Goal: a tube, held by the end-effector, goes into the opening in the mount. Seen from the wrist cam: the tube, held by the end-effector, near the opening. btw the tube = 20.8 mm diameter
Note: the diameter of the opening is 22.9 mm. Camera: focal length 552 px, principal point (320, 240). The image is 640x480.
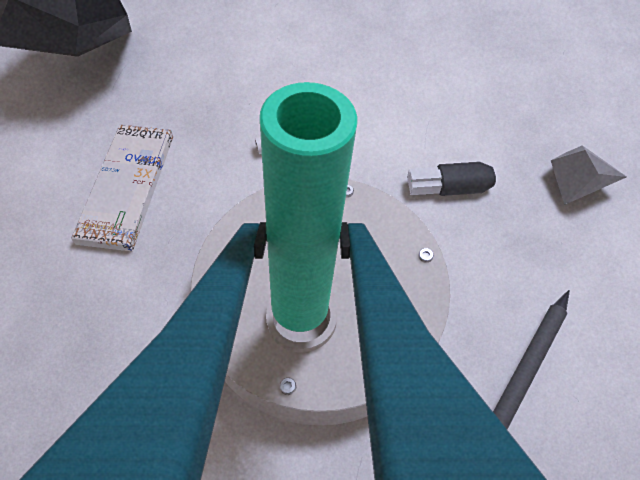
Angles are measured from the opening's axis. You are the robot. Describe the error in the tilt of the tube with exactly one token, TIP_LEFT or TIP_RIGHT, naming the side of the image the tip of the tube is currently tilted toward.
TIP_LEFT

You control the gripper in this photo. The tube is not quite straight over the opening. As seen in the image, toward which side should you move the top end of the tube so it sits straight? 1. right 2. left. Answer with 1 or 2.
2

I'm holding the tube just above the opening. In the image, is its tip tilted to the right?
No

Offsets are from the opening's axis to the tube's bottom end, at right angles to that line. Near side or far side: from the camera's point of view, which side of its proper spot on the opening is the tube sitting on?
Near side

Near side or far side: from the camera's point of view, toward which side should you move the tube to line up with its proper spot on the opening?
Far side

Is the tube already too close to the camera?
Yes
